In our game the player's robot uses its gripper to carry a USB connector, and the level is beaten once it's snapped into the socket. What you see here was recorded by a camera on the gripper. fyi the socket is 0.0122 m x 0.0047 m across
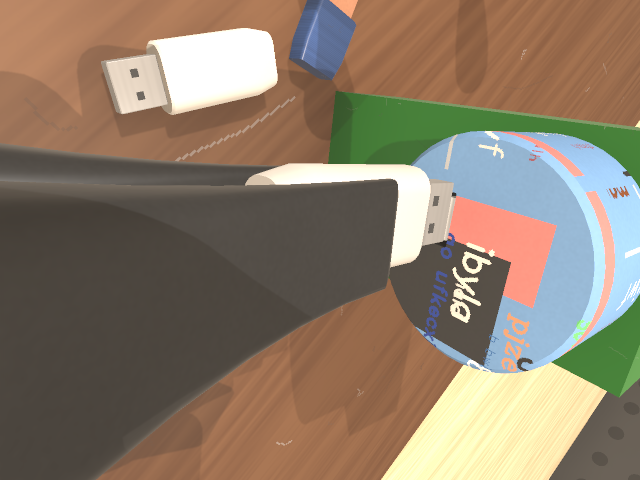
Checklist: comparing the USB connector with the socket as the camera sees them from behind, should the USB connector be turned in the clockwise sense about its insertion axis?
Yes
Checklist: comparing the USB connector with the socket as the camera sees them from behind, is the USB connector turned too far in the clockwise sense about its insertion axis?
No
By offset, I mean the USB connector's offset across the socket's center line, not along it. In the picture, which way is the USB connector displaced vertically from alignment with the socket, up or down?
Up
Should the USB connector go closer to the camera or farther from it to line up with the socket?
Farther
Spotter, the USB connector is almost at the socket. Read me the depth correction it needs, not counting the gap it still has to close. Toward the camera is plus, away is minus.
-4 mm
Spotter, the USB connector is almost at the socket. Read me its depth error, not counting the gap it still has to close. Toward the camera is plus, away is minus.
+4 mm
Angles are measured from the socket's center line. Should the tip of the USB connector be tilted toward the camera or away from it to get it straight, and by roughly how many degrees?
Toward the camera, 5°
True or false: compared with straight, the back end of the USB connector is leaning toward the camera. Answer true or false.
true
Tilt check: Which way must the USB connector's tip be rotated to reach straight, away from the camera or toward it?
The tip must be rotated 5° toward the camera.
